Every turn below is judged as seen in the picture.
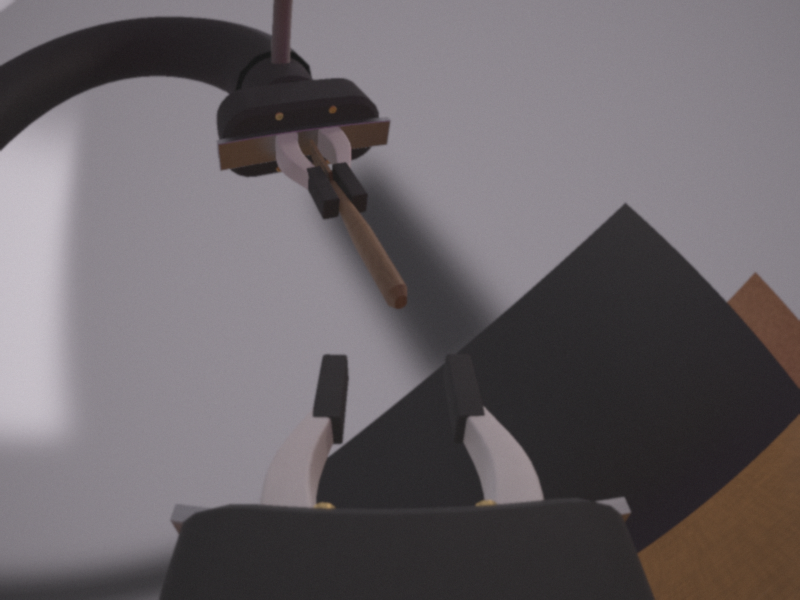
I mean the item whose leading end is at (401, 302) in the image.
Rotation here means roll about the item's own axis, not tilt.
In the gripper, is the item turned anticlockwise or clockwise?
anticlockwise
